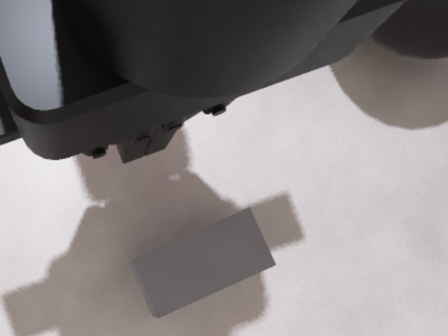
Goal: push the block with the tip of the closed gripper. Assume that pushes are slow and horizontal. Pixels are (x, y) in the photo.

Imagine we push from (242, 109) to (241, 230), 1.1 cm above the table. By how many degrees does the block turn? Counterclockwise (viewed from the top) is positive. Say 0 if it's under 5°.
-19
